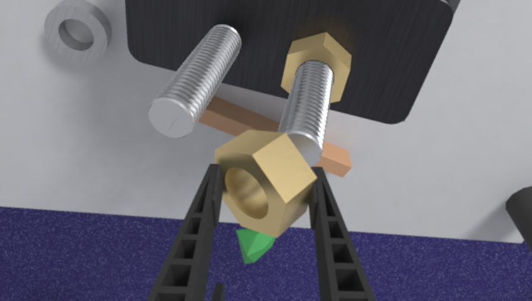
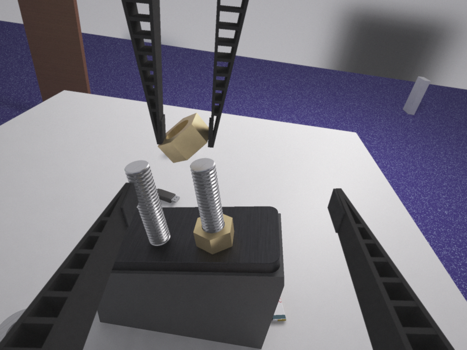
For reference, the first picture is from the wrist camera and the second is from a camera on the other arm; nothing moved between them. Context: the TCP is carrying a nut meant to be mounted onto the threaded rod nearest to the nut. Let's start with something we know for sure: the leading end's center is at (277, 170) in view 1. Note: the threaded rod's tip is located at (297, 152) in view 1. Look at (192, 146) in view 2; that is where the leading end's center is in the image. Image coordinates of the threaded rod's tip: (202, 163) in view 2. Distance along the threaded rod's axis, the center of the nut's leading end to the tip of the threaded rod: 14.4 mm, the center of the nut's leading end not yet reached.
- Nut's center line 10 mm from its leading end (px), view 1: (259, 183)
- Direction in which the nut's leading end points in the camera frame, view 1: [0.66, -0.44, 0.61]
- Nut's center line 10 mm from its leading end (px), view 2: (183, 136)
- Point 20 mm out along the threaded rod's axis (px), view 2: (198, 140)
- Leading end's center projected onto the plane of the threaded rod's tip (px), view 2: (195, 163)
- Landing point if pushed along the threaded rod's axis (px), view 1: (284, 146)
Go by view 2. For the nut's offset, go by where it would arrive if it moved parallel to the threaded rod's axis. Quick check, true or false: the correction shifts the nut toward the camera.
True
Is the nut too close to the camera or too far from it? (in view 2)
Too far
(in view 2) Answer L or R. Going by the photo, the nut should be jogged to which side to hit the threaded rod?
R
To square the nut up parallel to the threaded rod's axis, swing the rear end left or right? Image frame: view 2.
Right
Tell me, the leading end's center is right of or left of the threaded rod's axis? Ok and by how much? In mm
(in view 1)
5.4 mm left
